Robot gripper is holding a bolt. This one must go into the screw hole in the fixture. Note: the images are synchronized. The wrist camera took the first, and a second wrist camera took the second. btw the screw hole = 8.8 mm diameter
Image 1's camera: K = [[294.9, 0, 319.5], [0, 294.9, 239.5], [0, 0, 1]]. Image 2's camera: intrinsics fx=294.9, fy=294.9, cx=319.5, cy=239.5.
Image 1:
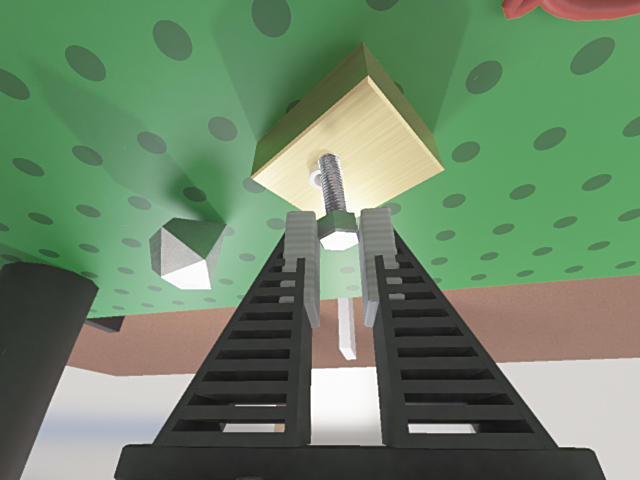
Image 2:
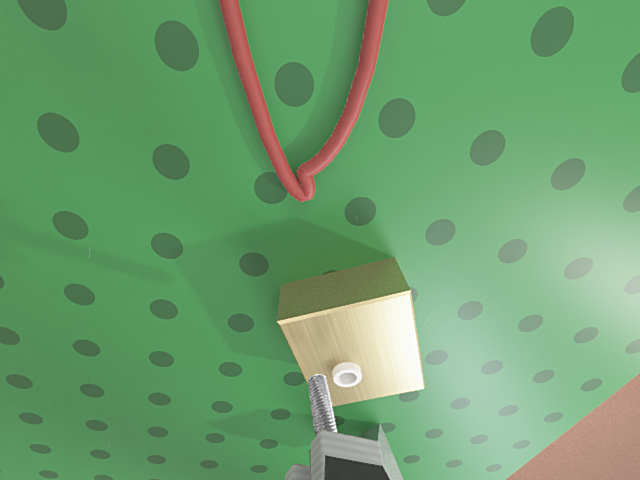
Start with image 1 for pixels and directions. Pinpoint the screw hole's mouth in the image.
(324, 180)

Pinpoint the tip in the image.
(328, 160)

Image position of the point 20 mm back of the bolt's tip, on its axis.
(334, 204)

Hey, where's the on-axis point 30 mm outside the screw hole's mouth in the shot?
(324, 237)

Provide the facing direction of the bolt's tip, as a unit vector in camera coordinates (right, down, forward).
[-0.08, -0.87, 0.48]

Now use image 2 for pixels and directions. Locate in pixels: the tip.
(316, 379)

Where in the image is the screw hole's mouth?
(347, 378)

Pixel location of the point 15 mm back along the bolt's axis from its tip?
(322, 414)

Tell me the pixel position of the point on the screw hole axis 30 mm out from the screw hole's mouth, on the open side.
(357, 452)

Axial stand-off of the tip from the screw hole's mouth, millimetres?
7 mm

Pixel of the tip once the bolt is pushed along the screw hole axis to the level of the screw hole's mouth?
(316, 365)

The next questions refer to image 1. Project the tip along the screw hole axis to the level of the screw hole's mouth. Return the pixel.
(328, 148)

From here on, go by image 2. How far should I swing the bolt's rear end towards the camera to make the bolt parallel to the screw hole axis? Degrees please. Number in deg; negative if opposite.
-2

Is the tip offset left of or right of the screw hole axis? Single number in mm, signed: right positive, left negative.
-13

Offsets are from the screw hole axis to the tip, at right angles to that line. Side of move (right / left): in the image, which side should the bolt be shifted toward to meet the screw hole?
Right

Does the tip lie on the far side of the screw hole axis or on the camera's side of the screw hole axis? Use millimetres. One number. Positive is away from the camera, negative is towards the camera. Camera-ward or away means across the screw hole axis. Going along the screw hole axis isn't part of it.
-11
